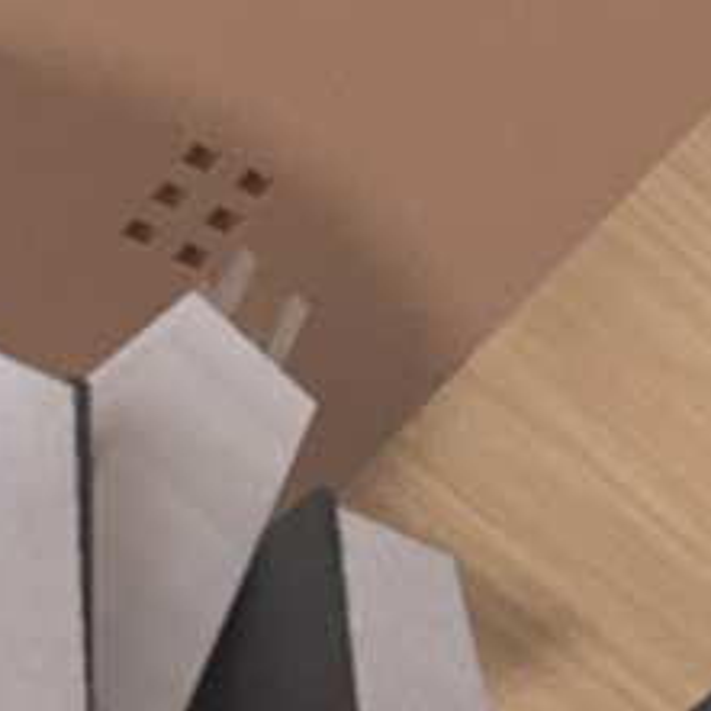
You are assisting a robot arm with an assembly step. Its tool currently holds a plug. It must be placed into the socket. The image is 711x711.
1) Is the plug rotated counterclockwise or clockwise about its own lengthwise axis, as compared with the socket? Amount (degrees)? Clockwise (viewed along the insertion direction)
Clockwise, 7°

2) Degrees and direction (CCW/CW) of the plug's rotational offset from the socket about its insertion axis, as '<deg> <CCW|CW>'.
7 CW

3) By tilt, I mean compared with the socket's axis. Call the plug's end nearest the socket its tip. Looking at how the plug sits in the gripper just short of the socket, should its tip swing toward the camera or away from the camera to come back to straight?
Its tip should swing 6° toward the camera.

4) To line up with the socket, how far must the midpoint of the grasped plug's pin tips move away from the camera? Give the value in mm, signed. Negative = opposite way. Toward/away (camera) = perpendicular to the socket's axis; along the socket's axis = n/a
3.9

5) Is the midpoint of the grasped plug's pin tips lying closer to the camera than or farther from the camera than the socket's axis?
Closer

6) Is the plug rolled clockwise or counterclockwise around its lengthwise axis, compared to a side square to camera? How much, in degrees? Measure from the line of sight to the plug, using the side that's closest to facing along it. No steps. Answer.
Clockwise, 18°

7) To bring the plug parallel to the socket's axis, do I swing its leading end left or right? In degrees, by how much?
Left, 18°

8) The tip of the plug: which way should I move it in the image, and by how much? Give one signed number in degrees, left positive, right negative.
18°

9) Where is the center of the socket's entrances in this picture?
(197, 211)

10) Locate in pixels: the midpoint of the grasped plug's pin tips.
(230, 313)

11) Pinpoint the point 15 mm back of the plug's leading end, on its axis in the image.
(125, 520)

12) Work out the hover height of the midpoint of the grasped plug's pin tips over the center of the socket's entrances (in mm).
10.7 mm

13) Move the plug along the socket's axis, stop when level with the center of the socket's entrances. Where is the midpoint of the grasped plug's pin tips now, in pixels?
(236, 164)

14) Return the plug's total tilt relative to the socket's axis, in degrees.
19°
